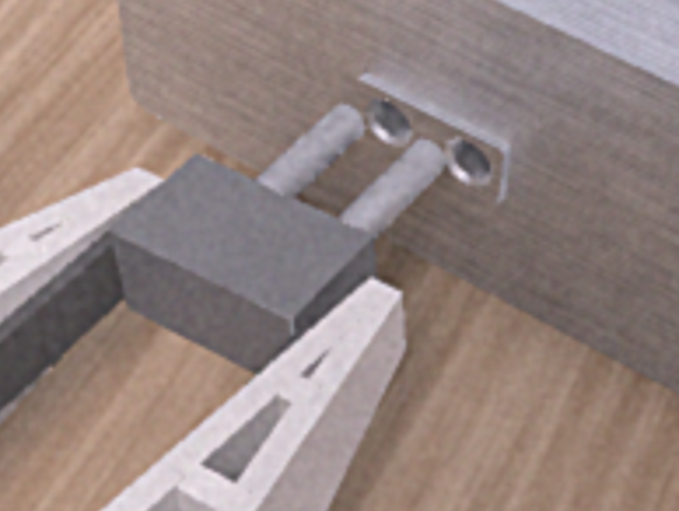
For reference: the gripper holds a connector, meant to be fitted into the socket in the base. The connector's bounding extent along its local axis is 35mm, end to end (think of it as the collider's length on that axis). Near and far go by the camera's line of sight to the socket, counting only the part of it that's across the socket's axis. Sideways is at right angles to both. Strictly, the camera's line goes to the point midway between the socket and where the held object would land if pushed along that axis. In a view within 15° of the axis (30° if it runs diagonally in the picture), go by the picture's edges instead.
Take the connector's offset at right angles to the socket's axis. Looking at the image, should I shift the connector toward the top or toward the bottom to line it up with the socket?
Shift it toward the bottom of the image.
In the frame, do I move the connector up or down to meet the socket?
down
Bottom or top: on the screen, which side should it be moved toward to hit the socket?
bottom
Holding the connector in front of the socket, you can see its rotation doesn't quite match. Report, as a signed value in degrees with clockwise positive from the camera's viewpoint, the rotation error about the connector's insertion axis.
-5 degrees
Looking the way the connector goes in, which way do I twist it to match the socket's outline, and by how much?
Clockwise, 5°
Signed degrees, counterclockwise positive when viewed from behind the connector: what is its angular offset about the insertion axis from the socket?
+5
